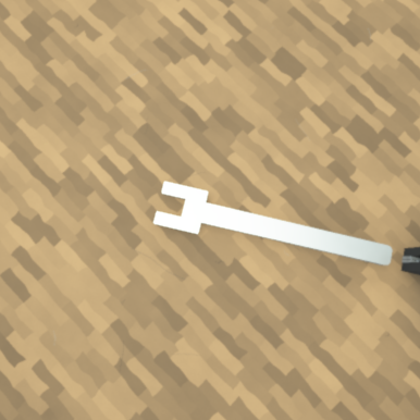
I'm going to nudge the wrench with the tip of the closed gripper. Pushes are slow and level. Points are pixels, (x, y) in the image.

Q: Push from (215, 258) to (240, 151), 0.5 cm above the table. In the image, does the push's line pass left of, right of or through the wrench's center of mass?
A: Left of it

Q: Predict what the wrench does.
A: It slides, and turns clockwise by about 40° (seen from above).
